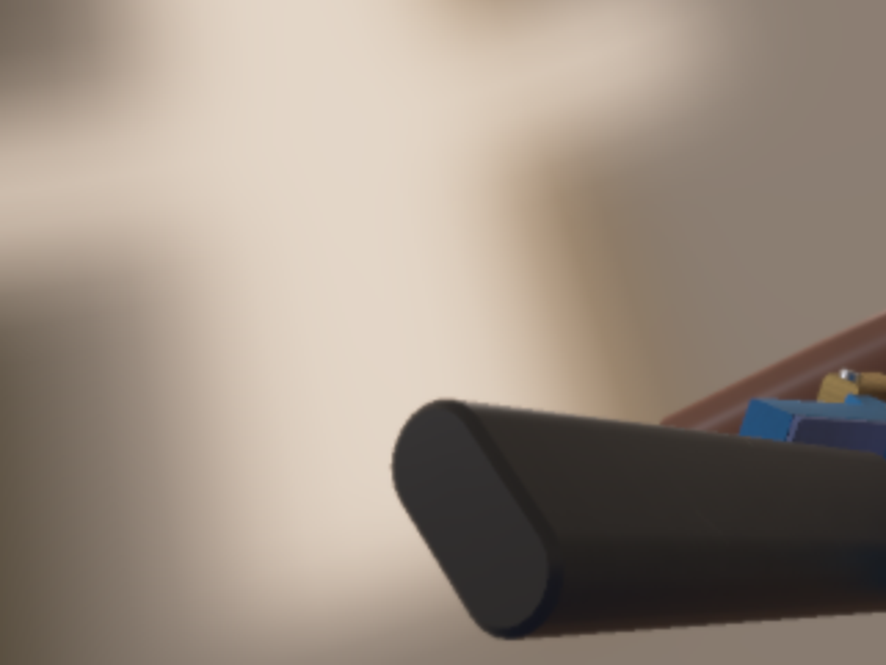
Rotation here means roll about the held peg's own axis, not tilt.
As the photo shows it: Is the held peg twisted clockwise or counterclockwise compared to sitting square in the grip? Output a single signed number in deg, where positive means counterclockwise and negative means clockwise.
-27
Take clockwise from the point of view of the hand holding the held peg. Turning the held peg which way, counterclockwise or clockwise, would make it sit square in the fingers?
Clockwise
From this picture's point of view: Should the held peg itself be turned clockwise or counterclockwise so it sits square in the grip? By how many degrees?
27 deg counterclockwise
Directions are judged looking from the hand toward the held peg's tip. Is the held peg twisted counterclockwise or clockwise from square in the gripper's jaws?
Counterclockwise
